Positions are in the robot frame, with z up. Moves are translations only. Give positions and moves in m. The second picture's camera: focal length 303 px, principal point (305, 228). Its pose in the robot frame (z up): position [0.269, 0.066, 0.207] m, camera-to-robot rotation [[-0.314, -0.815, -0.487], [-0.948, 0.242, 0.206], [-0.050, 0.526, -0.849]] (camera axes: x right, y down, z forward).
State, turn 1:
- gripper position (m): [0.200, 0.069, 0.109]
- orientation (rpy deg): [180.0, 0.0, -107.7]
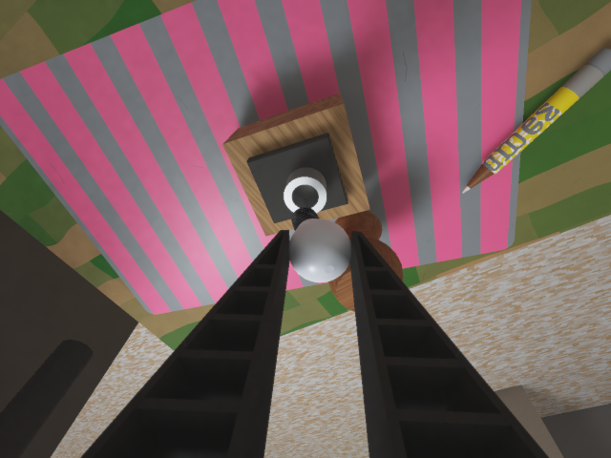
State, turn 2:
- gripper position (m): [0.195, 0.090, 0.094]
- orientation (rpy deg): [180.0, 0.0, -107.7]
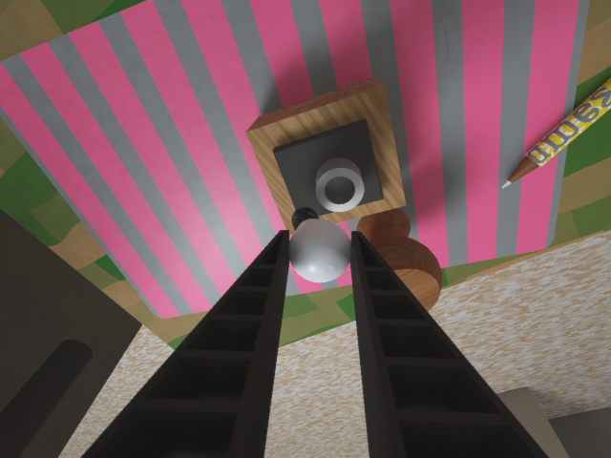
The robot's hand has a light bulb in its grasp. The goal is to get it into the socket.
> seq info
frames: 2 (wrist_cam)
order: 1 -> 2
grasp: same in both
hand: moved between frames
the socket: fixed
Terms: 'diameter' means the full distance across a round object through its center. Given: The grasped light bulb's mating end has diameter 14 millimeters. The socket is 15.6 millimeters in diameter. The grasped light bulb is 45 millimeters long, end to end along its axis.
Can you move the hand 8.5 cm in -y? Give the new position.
[0.195, 0.005, 0.094]
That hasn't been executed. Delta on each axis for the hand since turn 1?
[-0.005, 0.021, -0.015]
